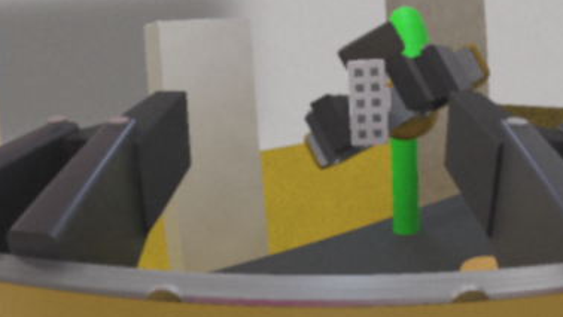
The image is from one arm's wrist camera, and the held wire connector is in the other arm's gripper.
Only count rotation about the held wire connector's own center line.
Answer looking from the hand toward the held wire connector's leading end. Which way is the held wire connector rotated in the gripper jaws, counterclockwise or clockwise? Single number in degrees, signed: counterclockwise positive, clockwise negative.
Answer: 26
